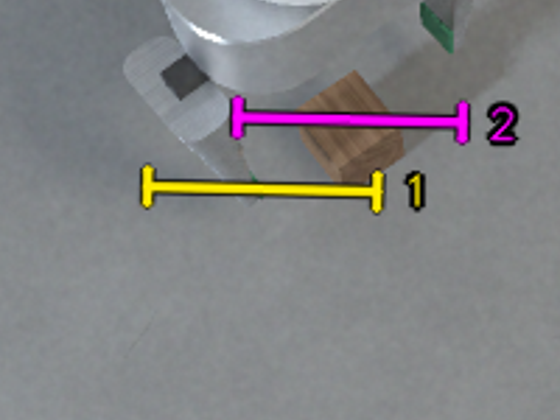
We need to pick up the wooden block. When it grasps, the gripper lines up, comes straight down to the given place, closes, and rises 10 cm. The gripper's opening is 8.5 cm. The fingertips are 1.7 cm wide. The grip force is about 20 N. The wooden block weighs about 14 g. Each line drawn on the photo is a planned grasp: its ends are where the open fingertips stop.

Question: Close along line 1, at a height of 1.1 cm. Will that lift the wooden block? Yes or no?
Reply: No
